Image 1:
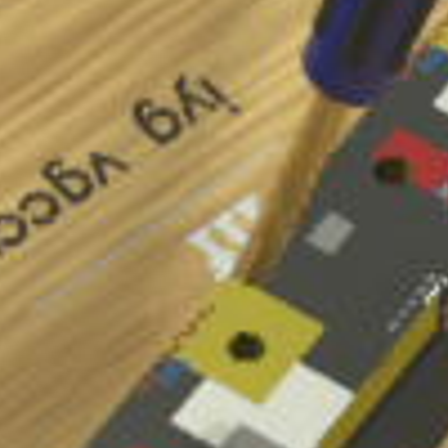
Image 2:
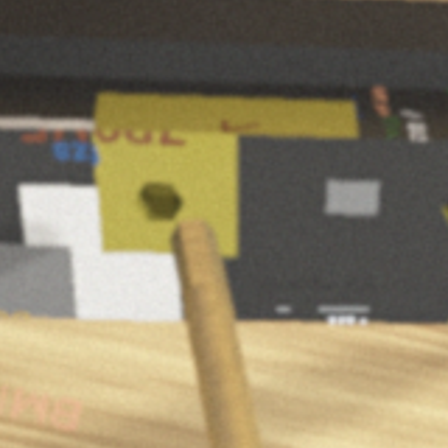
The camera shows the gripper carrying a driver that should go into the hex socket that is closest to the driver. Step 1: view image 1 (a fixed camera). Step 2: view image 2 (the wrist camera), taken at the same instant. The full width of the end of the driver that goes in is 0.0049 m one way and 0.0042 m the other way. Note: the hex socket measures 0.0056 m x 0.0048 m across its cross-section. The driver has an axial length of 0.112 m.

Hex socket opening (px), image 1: [246, 347]
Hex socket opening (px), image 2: [159, 202]
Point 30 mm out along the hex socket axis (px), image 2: [145, 358]
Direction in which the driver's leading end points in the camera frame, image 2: [-0.23, -0.79, 0.57]
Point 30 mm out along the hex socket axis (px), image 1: [249, 210]
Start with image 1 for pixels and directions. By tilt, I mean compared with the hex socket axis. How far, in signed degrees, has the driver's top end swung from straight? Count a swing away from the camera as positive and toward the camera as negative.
+1.6°
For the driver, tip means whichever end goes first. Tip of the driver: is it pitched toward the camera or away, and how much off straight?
Toward, 1.6°
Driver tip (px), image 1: [250, 274]
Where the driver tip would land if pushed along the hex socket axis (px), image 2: [194, 185]
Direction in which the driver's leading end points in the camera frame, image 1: [-0.28, 0.55, 0.79]
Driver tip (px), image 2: [192, 232]
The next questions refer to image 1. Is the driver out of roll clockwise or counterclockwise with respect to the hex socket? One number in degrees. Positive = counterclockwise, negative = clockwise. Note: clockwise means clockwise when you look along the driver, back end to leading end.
+4.3
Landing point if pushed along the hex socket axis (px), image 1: [249, 319]
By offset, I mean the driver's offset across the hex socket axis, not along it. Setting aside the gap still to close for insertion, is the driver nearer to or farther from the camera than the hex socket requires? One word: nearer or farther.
farther
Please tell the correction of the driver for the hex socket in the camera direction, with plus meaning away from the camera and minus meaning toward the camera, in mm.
-4.5 mm
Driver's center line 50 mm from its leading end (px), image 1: [363, 35]
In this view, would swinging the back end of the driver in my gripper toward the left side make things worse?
No
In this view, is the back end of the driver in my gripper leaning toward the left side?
No
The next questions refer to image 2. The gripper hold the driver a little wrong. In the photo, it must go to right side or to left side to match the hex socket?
Left side
